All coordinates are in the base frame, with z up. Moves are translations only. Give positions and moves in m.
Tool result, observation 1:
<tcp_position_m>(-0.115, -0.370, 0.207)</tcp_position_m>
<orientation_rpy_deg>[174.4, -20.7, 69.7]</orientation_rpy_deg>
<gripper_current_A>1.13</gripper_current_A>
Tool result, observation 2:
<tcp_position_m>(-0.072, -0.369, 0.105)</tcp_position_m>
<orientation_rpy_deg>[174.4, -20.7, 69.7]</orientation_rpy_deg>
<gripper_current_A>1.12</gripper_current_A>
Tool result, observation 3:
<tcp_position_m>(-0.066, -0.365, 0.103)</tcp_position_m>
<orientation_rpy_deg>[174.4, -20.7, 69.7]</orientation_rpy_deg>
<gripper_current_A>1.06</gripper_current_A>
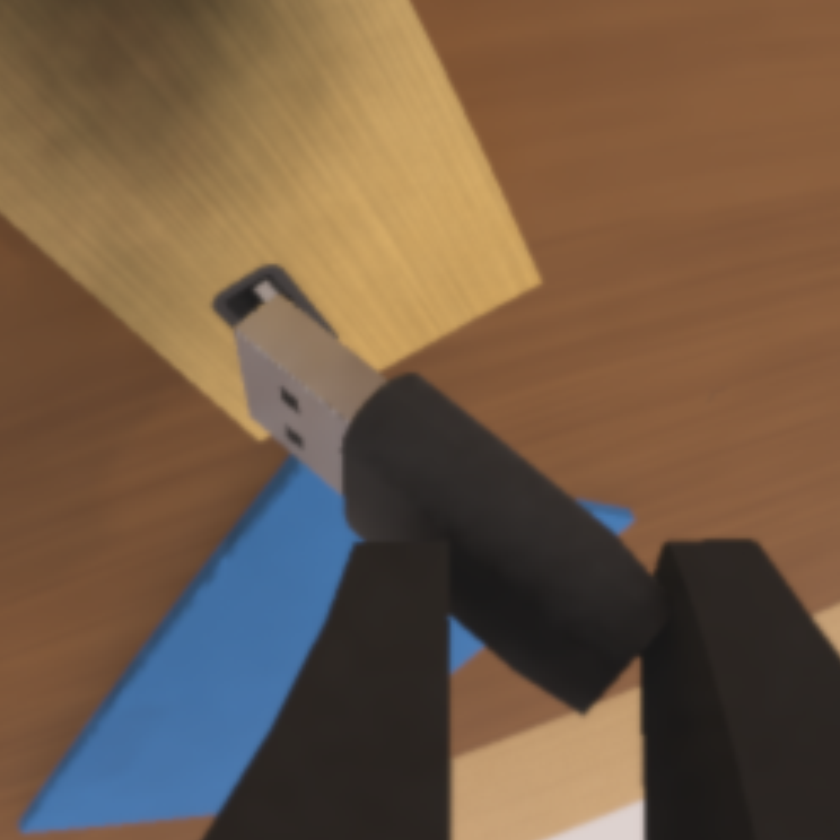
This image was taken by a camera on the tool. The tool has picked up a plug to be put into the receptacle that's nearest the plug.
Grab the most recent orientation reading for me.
[174.4, -20.7, 69.7]

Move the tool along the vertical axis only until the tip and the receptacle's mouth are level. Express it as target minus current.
(0.000, 0.000, -0.015)
